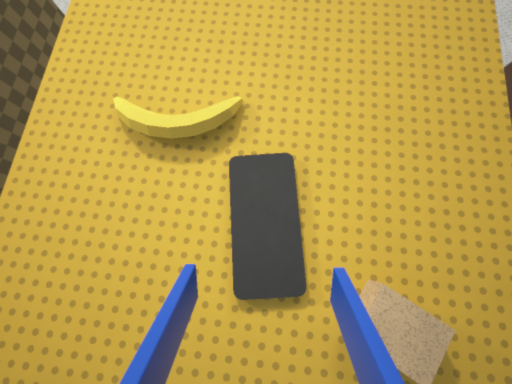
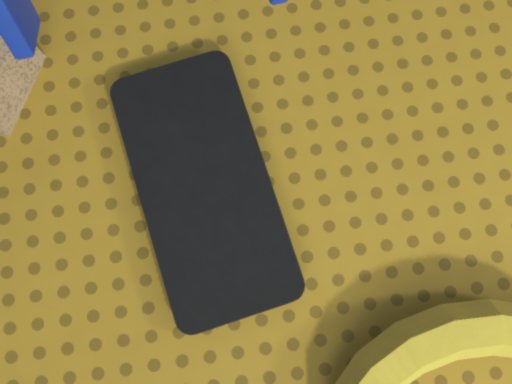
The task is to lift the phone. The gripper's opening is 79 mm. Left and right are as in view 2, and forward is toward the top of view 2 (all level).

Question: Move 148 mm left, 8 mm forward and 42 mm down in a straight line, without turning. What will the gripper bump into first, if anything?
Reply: Nothing
